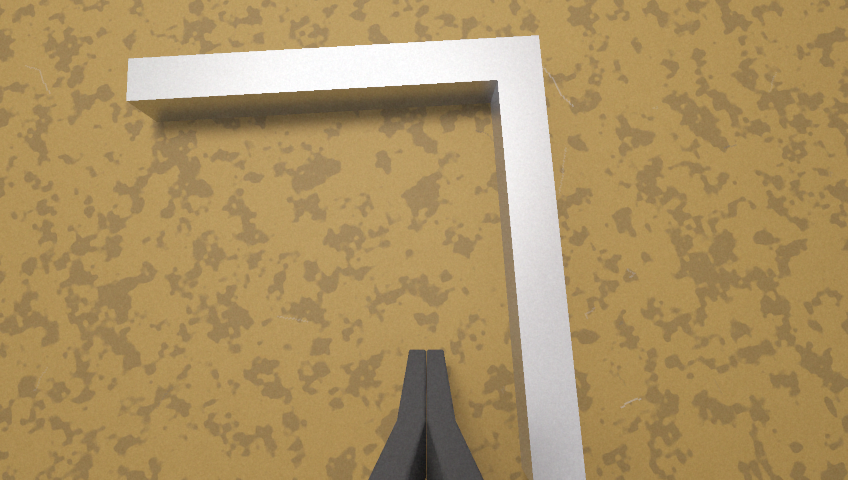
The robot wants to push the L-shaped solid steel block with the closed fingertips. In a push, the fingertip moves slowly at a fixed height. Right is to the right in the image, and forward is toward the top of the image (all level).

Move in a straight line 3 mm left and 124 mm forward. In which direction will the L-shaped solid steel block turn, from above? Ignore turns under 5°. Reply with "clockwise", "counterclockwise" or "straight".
straight

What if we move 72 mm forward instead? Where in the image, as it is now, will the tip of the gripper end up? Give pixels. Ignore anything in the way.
[426, 163]

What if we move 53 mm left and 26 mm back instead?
[257, 462]

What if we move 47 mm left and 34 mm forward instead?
[286, 273]

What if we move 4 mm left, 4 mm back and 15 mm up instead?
[413, 399]
